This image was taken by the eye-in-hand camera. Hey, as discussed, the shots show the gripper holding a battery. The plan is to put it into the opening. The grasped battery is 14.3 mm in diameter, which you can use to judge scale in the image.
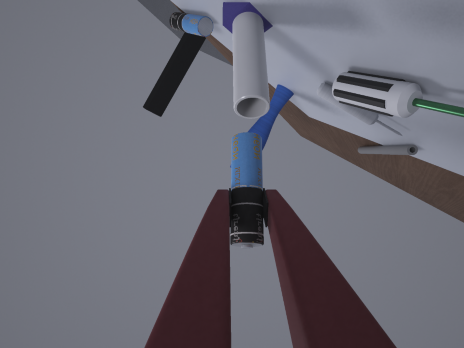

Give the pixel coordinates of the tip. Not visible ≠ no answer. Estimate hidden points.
(246, 138)

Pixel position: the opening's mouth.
(251, 107)

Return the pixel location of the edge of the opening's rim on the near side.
(251, 97)

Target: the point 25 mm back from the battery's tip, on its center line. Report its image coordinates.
(246, 188)

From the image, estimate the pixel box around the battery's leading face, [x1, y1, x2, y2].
[231, 131, 261, 144]

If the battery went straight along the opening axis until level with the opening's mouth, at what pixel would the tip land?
(245, 108)

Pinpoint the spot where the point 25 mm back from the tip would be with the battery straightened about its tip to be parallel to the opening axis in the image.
(248, 185)

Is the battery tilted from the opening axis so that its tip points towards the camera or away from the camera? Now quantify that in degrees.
9 deg towards

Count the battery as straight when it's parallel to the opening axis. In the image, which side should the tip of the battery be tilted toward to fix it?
Left

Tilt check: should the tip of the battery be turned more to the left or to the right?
left

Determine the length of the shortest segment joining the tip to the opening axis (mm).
3
